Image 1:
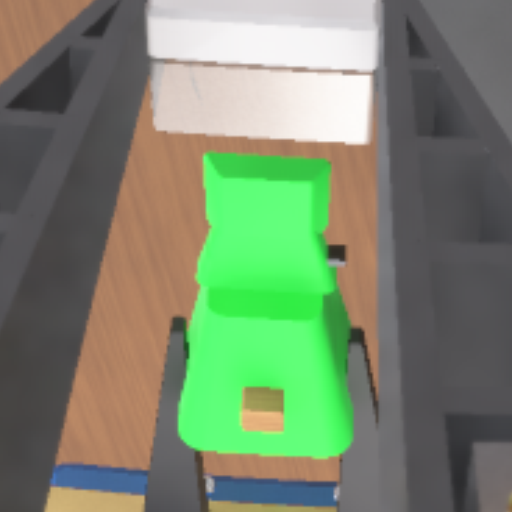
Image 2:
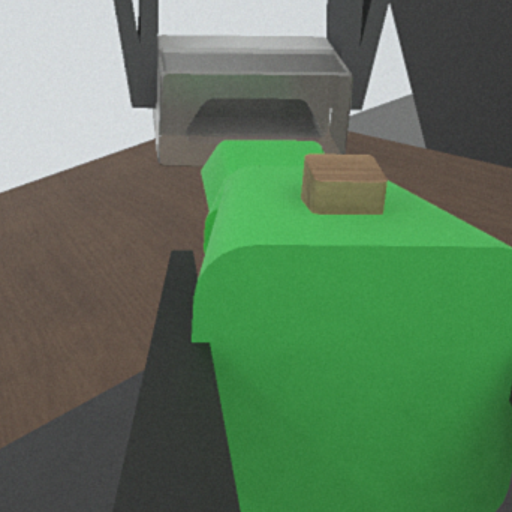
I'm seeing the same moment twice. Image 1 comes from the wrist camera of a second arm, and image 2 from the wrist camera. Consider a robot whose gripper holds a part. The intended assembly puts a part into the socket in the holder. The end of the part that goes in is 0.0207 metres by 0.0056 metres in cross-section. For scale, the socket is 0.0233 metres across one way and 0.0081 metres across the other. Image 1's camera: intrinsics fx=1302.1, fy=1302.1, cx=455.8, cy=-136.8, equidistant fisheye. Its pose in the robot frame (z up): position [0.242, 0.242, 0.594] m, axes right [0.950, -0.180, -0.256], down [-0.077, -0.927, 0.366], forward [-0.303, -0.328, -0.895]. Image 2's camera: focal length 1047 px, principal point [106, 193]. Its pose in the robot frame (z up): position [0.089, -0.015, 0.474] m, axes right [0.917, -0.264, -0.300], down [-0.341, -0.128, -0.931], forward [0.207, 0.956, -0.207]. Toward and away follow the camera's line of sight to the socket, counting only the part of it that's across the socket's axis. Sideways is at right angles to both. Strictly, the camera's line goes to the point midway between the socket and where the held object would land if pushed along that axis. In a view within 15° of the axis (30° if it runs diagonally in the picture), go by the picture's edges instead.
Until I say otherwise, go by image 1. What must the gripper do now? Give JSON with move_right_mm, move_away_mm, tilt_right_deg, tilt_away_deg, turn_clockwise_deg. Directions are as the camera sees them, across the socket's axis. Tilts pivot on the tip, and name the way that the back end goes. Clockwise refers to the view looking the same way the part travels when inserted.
{"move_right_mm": 0.0, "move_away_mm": 0.0, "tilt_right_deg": 0, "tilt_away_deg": 0, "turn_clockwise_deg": 0}
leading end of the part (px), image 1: [266, 167]
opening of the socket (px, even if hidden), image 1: [266, 98]
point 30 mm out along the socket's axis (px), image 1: [266, 222]
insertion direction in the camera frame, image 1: [0.10, -0.82, -0.57]
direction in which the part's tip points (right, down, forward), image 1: [0.10, -0.82, -0.57]
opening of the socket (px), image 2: [254, 121]
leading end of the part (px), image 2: [267, 156]
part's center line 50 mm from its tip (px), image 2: [329, 321]
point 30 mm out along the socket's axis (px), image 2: [281, 192]
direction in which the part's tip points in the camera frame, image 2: [0.00, -0.40, 0.91]
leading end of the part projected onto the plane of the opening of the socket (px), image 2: [254, 121]
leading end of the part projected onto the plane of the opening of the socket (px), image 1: [266, 98]
